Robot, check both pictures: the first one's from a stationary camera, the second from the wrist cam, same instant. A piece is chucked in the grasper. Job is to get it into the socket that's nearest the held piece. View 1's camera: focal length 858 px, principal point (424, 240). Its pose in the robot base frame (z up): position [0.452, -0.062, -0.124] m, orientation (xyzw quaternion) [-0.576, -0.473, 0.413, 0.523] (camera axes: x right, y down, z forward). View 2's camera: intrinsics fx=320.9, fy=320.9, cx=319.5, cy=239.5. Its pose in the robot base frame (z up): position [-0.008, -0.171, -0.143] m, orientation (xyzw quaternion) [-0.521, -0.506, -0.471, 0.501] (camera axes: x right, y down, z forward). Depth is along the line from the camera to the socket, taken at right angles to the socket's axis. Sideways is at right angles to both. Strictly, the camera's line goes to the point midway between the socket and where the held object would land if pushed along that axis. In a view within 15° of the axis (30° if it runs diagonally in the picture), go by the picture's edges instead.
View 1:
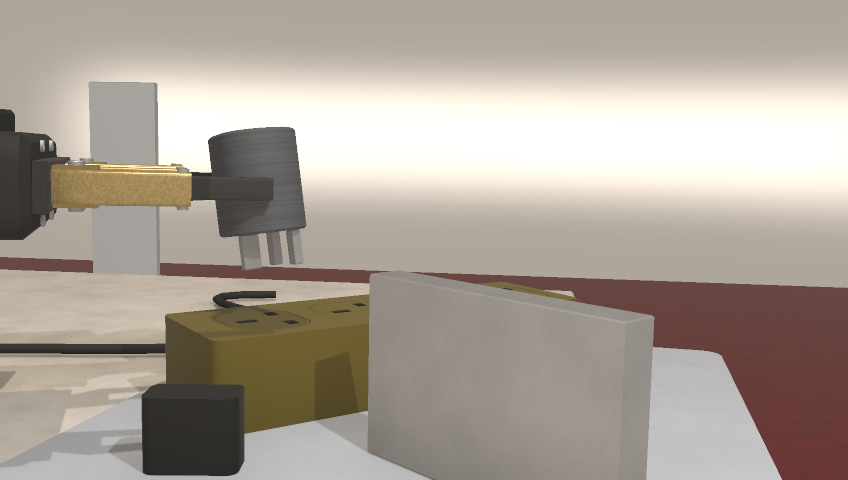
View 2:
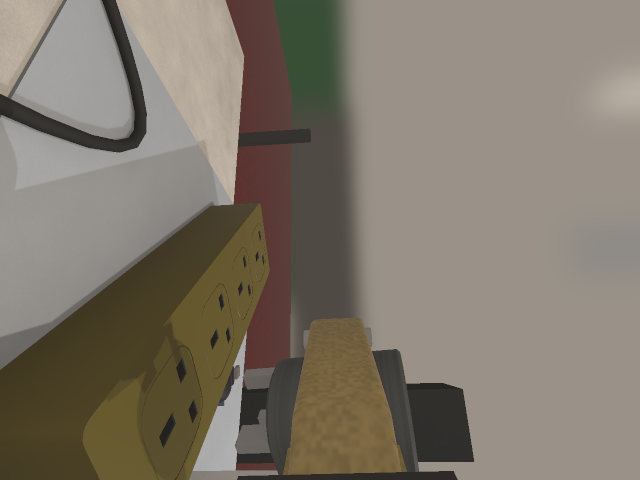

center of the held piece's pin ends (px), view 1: (267, 267)
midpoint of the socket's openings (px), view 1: (262, 319)
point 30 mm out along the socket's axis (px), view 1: (261, 256)
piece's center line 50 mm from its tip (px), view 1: (254, 158)
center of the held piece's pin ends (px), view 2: (245, 420)
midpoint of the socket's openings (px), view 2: (177, 411)
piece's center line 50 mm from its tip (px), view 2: (376, 413)
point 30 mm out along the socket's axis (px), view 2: (255, 410)
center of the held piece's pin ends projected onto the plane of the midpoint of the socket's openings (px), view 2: (180, 421)
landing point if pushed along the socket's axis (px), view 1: (267, 322)

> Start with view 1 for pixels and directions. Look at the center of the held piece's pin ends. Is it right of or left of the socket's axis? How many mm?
right, 2.5 mm

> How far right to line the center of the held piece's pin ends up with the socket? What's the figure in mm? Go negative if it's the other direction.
-2.5

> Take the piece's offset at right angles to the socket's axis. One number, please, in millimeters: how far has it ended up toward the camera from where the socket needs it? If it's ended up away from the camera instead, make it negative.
+5.0 mm

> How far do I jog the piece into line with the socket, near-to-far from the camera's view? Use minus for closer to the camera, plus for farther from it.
+5.0 mm

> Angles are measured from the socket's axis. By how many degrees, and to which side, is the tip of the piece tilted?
6.8° to the right

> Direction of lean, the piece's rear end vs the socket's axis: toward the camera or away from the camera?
away

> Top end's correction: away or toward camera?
toward

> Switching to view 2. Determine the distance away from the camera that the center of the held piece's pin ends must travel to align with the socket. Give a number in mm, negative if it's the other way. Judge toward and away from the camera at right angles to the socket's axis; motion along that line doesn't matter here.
-4.5

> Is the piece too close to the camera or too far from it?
Too far
